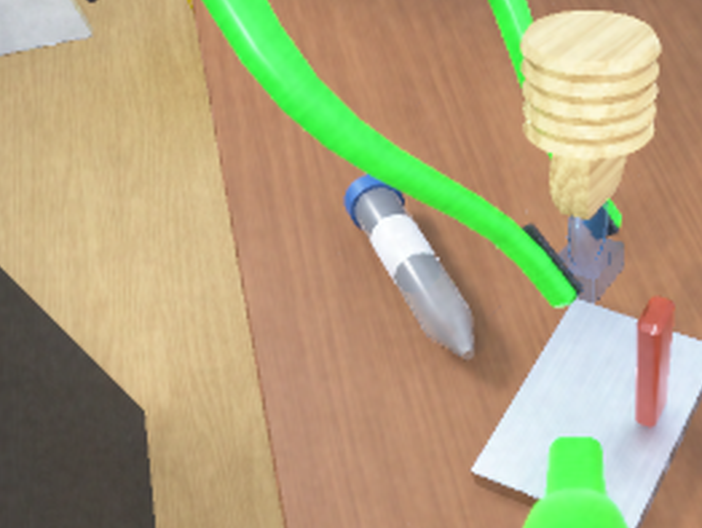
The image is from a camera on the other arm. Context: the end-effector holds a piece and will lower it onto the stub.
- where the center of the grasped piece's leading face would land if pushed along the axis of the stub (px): [589, 308]

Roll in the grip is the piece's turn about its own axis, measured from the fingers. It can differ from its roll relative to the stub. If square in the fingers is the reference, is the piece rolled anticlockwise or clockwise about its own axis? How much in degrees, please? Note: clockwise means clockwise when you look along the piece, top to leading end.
0°
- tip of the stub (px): [655, 310]
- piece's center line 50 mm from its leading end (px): [589, 116]

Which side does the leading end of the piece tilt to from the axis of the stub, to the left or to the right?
left
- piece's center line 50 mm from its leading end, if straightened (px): [577, 142]
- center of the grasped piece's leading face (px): [587, 279]

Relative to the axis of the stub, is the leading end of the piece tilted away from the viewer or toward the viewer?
toward

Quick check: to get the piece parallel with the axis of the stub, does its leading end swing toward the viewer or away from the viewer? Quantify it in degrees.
away, 14°

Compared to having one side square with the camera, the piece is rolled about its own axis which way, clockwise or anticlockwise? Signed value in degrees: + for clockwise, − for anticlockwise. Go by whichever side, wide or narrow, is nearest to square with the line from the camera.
25
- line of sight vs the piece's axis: 57°

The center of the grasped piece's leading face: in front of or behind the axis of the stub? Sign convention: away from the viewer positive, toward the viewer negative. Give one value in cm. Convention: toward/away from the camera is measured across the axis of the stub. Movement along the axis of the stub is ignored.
0.1
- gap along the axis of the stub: 1.4 cm
